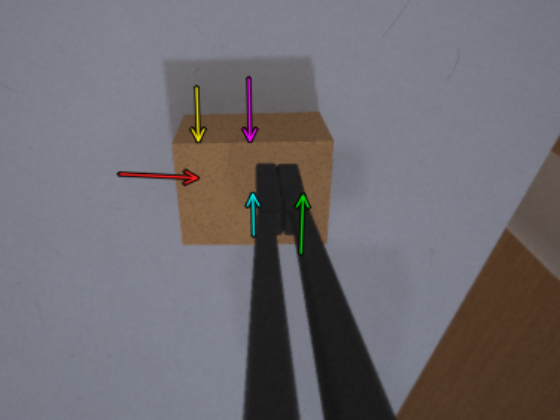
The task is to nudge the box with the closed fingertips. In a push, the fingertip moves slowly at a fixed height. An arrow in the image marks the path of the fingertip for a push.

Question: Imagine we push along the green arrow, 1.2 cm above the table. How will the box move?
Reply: It slides, and turns counterclockwise by about 15° (seen from above).
